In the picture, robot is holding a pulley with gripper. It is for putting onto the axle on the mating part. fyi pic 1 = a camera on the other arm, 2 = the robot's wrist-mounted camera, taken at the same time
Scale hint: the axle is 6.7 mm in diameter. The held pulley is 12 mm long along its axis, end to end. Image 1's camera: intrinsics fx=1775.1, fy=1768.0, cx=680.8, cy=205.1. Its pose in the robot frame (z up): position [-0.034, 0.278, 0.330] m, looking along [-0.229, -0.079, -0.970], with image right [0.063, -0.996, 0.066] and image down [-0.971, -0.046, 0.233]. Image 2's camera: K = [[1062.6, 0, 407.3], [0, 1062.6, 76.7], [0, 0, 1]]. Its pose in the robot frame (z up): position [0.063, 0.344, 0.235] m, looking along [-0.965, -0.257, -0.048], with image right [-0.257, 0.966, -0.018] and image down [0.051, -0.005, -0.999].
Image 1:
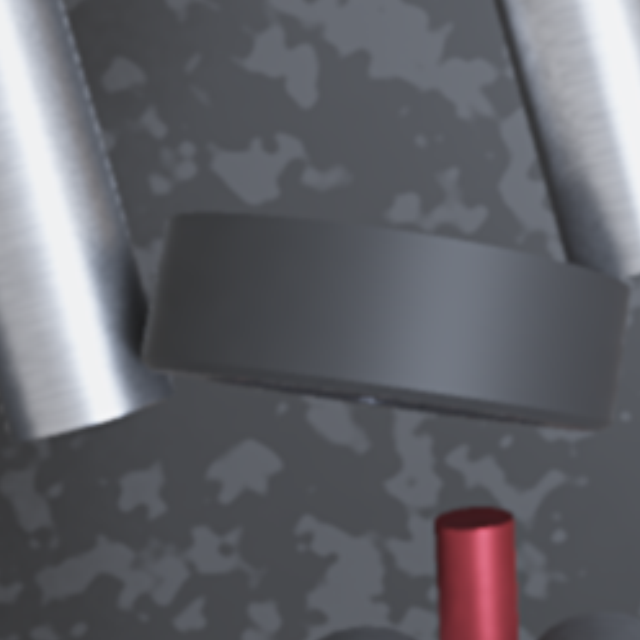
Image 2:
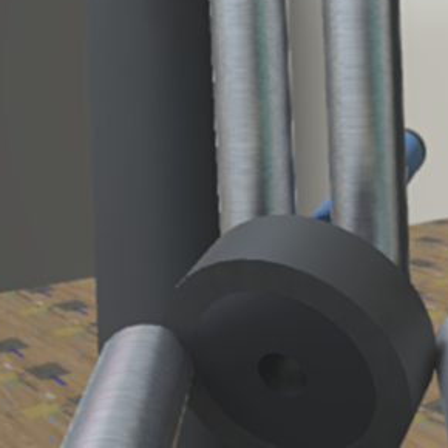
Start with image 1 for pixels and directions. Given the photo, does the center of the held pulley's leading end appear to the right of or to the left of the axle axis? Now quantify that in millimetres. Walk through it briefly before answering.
Leading end at (379, 402), axle at (473, 518)
Gap along the axis ≈ 10.2 mm
Pushed straight on, it lands at (385, 522)
Its miss has a component of 88.3 px to the left
Scale that way ≈ 12.2 px/mm
Offset = 88.3 / 12.2 = 7.2 mm
Final answer: Left, 7.2 mm

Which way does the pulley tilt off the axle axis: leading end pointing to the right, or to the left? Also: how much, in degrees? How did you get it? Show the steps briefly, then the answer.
Leading end at (379, 402)
10 mm back along its center line: (398, 282)
If it were straight, that would be at (373, 282)
The difference has a component of 24.5 px to the right
At about 12.35 px/mm, that's 24.5 / 12.35 = 2.0 mm
Its back end leans asin(2.0 / 10) = 12° that way, so its leading end points to the left
Final answer: Left, 12°

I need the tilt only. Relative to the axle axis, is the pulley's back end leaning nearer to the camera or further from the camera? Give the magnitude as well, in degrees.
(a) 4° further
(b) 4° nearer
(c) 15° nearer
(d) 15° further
d
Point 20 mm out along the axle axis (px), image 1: (463, 281)
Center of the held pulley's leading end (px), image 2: (316, 322)
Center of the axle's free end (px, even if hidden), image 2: (288, 296)
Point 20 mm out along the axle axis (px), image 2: (248, 346)
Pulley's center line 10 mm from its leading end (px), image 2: (288, 365)
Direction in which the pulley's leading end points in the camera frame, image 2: [0.33, -0.42, 0.85]
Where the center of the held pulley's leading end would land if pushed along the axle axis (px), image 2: (332, 297)
